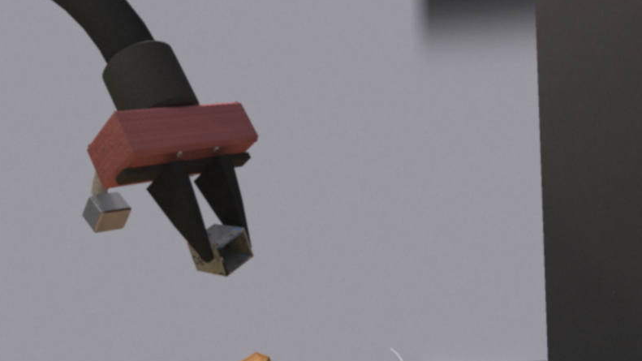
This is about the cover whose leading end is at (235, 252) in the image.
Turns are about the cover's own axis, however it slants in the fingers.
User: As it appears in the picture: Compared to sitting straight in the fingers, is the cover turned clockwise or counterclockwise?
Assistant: Counterclockwise
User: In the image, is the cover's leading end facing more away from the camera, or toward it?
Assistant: Toward
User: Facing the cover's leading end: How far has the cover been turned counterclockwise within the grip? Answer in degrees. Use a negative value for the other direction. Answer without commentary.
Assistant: 20
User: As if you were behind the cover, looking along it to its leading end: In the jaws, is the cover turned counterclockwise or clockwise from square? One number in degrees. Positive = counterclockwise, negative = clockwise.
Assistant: -20
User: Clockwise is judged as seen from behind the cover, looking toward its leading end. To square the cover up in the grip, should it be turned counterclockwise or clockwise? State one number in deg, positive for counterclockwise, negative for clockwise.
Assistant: 20
